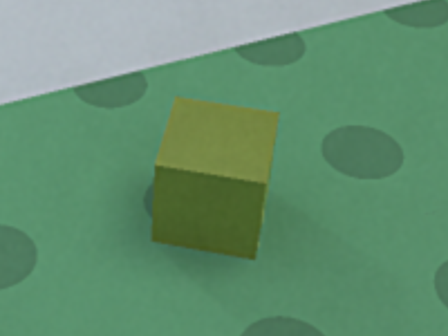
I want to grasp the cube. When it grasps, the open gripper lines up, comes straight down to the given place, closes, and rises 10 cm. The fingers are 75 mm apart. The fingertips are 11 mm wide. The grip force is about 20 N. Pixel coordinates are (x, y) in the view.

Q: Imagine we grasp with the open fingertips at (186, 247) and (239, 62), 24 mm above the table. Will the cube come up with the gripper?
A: Yes
